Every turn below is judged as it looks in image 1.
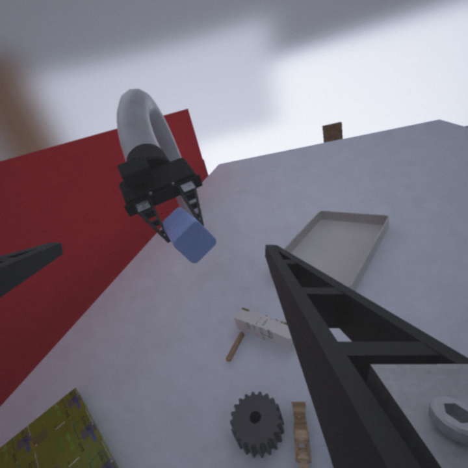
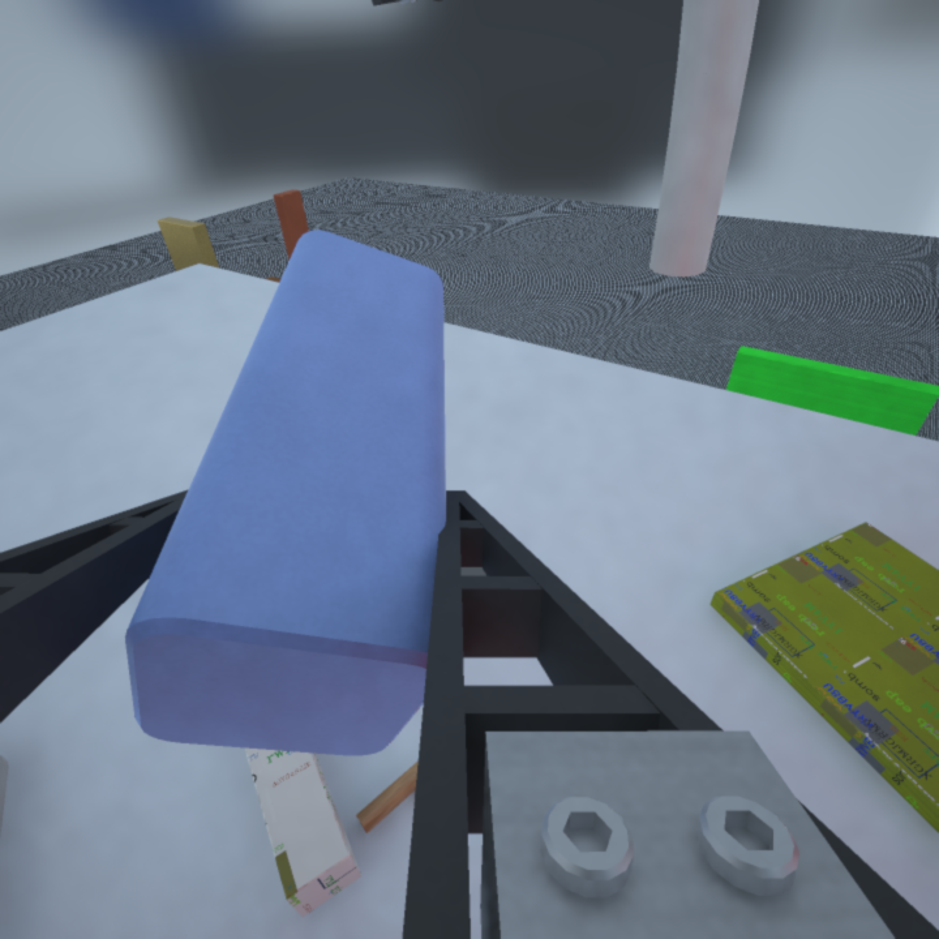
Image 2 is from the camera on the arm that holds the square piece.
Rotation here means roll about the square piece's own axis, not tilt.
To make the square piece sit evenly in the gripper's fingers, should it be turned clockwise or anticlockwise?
Clockwise

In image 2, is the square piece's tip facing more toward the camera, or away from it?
Away

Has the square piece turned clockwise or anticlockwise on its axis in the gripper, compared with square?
Anticlockwise
